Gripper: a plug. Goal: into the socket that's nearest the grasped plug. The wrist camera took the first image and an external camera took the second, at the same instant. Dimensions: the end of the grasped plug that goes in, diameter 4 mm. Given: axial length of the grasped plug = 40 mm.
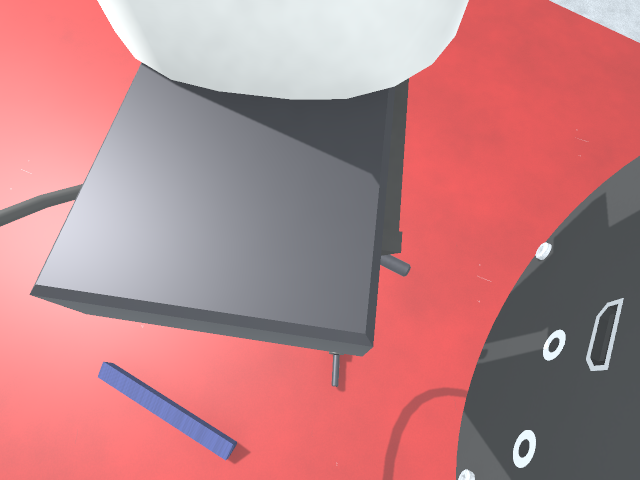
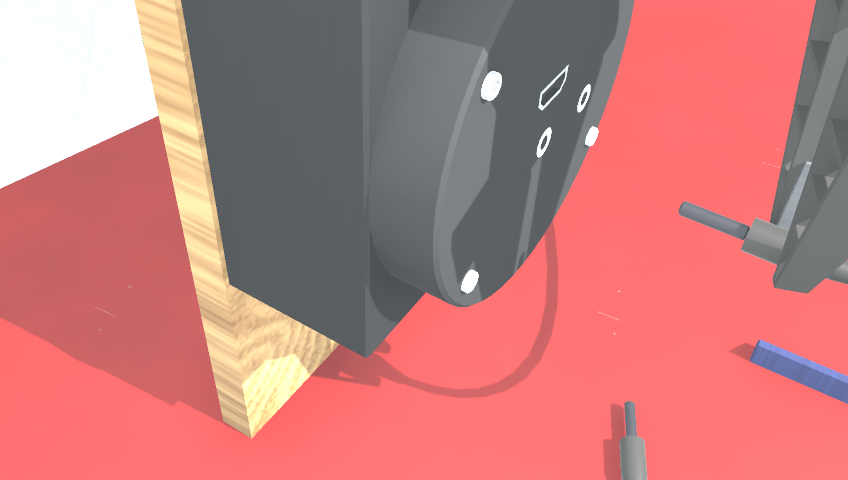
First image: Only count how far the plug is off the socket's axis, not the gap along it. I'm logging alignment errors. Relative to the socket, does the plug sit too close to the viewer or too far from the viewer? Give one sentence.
It sits too far from the viewer.
